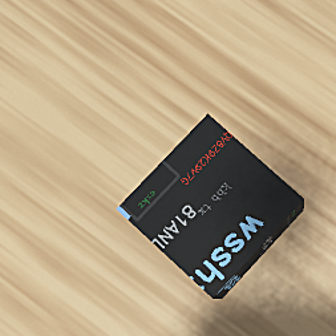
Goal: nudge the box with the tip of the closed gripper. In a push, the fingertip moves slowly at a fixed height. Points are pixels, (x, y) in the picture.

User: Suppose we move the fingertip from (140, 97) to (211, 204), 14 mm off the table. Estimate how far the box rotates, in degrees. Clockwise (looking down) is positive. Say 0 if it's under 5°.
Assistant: 0
